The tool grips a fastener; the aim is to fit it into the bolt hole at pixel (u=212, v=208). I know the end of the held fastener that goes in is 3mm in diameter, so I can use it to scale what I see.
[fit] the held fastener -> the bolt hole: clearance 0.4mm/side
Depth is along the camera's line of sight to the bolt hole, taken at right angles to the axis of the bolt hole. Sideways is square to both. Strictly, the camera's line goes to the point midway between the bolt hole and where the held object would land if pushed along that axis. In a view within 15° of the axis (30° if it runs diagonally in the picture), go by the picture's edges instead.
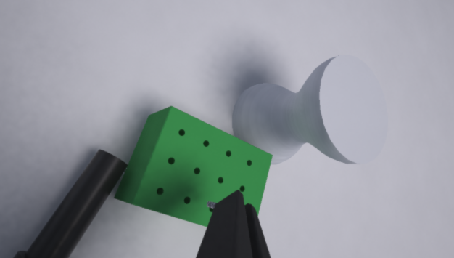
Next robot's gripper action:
Move the fastener 1.9 mm toward the bottom of the picture and 7.8 mm to the far side. Then guide it straight in.
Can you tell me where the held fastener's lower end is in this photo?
[208, 204]
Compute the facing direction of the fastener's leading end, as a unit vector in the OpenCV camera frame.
[-0.56, 0.17, 0.81]
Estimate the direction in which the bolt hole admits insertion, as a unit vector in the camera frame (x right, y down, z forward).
[-0.56, 0.17, 0.81]
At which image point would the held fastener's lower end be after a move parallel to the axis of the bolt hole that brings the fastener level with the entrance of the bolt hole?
[201, 202]
